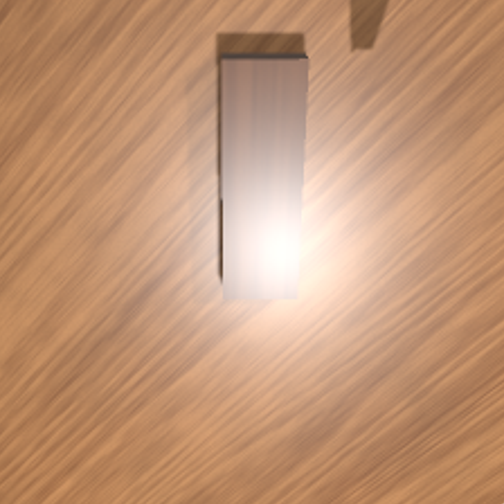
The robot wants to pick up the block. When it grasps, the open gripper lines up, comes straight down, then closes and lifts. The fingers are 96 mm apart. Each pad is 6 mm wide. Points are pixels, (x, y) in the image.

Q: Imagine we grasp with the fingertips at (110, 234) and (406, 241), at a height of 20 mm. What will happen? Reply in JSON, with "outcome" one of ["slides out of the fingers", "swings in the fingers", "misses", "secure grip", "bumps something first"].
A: {"outcome": "misses"}
